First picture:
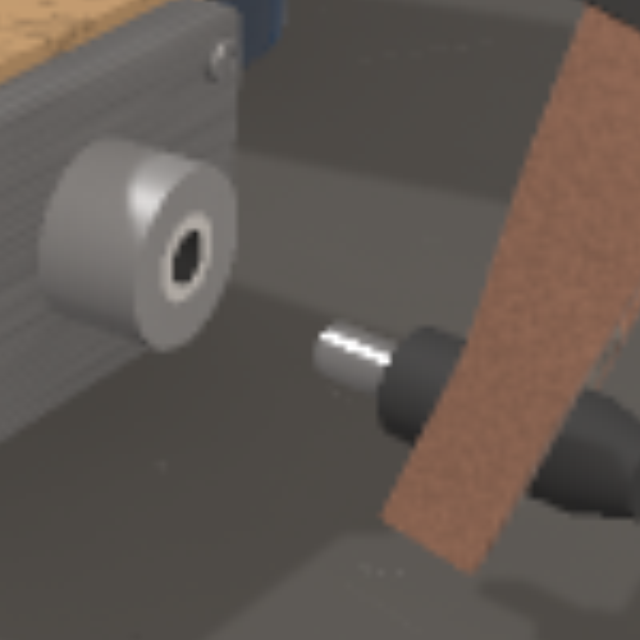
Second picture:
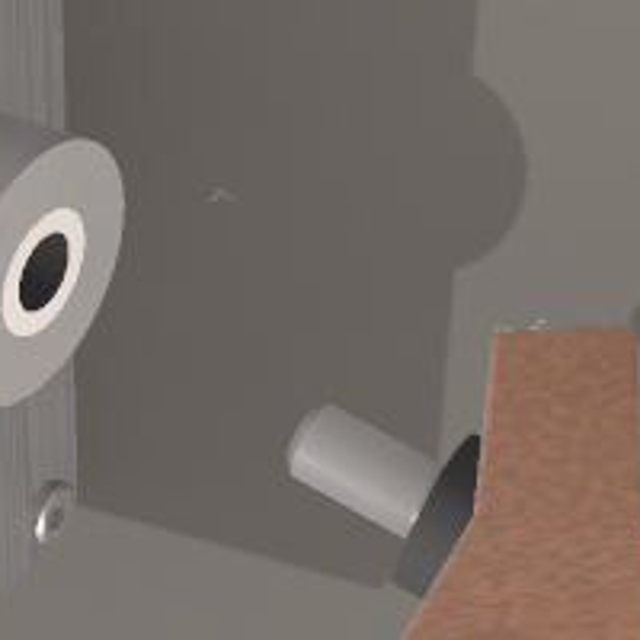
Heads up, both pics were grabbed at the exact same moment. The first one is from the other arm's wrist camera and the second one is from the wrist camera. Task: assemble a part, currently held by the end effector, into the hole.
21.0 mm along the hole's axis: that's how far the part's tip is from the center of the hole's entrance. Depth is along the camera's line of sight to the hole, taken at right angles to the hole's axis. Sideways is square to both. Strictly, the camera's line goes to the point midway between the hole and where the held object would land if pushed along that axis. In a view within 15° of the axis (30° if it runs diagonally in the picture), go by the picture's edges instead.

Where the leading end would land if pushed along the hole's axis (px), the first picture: (149, 286)
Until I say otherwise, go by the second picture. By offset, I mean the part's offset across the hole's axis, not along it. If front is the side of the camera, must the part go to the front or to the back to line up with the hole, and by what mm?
To the front, 5.4 mm.
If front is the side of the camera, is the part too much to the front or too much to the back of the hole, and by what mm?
Too much to the back, 5.4 mm.
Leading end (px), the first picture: (327, 346)
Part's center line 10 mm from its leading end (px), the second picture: (423, 501)
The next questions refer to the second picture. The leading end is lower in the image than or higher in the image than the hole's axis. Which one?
Lower
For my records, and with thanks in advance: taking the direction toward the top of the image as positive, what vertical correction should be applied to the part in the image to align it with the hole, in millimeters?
+4.7 mm
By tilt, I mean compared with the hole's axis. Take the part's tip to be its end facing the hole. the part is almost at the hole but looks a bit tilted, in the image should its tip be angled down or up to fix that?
its tip should be angled down.
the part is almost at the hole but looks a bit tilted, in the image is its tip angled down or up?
its tip is angled up.
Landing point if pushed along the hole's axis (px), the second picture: (52, 345)
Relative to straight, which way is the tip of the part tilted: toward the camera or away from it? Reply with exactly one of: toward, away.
toward
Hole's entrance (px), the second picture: (44, 271)
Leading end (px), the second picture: (302, 434)
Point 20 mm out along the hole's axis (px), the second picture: (288, 355)
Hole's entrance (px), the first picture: (187, 258)
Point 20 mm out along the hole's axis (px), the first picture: (355, 313)
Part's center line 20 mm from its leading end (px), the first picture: (490, 413)
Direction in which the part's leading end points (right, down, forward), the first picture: [-0.65, -0.21, 0.73]
